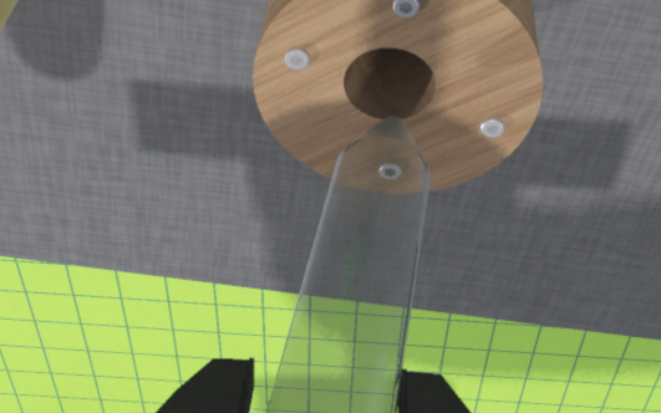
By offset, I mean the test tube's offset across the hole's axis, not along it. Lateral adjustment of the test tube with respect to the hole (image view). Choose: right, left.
Left

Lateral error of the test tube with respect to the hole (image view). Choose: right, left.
Right

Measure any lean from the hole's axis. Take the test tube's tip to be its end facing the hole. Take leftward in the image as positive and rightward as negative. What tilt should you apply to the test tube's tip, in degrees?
5°

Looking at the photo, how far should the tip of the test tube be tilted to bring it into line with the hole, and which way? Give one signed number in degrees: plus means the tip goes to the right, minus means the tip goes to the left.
-5°

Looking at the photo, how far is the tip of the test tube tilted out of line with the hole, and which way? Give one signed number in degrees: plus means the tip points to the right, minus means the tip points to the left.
5°

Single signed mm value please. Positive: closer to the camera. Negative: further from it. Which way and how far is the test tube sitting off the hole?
-1

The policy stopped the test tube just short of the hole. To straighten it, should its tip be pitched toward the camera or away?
Its tip should be pitched toward the camera.

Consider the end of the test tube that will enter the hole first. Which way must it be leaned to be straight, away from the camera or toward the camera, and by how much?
Toward the camera, 5°
